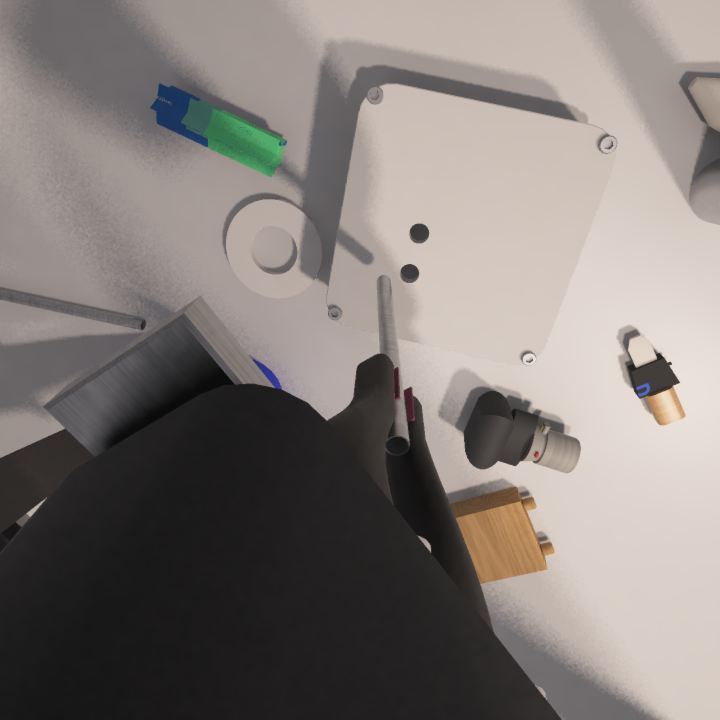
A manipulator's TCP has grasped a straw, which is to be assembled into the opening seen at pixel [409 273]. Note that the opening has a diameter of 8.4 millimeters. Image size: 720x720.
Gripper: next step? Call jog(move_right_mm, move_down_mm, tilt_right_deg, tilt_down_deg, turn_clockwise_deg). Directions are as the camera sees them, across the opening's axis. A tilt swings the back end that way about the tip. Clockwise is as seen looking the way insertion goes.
jog(9.9, -0.6, -7, -6, 0)
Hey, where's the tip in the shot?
(383, 281)
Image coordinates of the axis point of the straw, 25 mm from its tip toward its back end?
(385, 306)
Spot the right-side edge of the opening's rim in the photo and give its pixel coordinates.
(419, 273)
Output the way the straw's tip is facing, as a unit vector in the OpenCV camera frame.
[0.01, -0.49, 0.87]
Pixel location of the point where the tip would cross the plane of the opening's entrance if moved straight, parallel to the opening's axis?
(386, 274)
